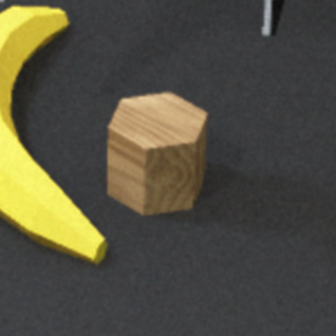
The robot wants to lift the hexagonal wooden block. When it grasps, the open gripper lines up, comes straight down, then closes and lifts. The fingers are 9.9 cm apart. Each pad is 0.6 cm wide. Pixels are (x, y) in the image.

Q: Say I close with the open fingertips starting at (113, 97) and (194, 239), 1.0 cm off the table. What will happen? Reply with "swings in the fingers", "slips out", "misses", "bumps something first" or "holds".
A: holds
